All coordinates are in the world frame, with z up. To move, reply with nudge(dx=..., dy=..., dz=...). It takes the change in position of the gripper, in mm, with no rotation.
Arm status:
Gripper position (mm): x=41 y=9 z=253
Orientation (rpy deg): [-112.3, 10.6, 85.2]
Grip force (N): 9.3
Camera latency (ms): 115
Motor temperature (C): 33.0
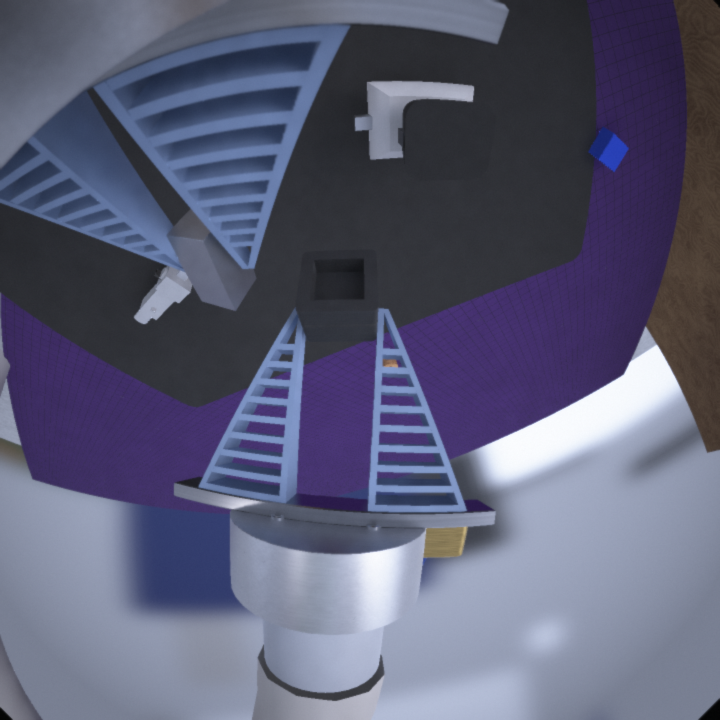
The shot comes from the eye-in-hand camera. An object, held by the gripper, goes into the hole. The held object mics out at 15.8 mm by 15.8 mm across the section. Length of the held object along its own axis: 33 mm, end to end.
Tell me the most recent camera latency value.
115 ms
